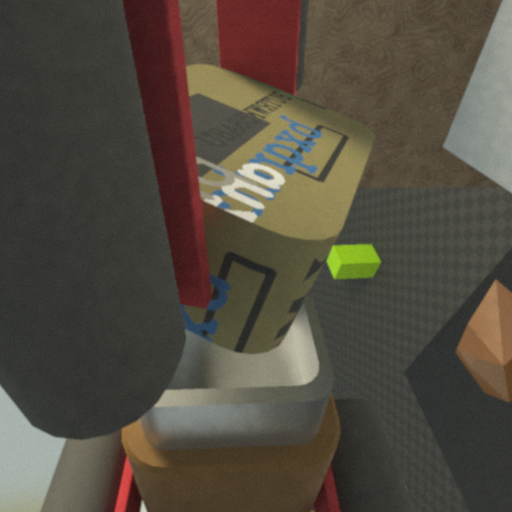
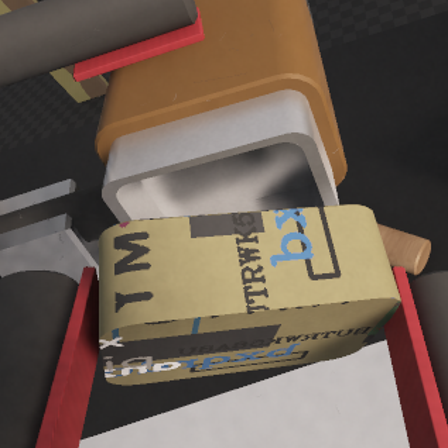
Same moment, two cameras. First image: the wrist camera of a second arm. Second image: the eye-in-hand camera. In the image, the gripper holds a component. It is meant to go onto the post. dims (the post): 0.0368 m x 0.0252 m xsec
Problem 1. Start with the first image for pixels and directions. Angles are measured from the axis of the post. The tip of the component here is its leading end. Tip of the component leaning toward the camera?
Yes

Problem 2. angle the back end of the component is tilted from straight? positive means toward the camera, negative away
-3°

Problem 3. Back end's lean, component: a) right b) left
a

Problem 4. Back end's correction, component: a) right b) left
b

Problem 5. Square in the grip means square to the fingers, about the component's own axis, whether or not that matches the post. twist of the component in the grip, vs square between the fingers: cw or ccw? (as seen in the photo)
cw

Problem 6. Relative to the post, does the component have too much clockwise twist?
Yes.

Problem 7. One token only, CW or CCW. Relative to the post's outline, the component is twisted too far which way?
CW

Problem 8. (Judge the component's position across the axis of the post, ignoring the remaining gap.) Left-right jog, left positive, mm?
-1 mm

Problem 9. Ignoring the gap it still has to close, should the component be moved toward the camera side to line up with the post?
Yes
